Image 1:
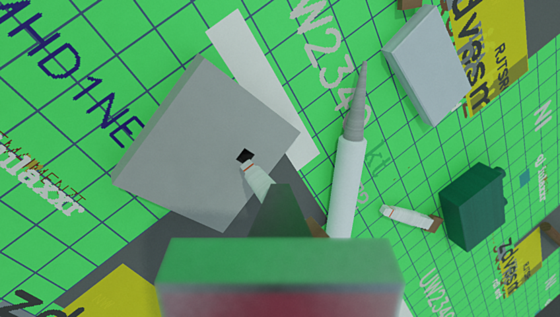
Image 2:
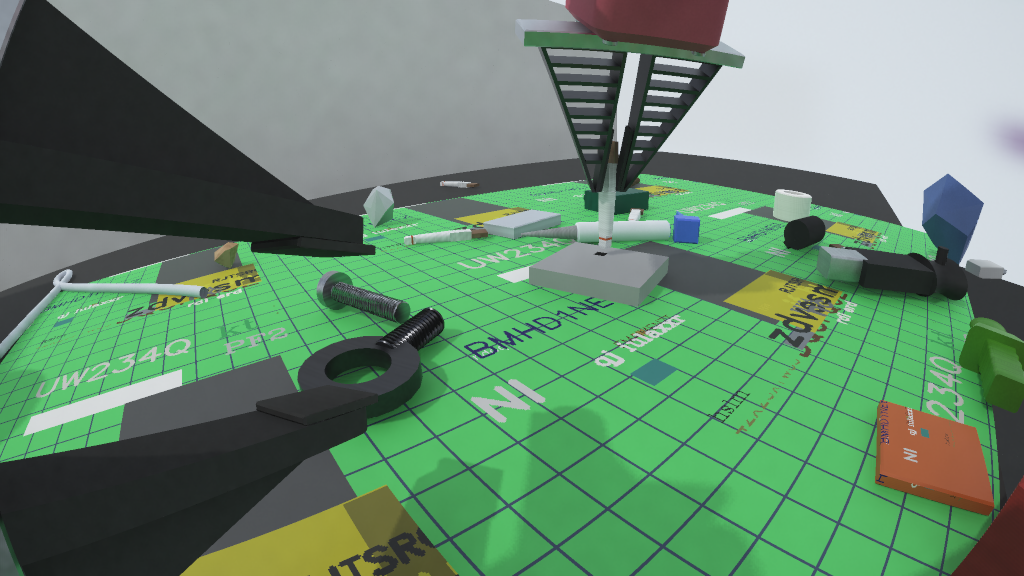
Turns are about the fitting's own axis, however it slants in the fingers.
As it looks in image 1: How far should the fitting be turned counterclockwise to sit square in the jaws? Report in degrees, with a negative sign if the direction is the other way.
-29
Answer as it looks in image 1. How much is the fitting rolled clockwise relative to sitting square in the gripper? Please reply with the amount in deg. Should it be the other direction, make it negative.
-29
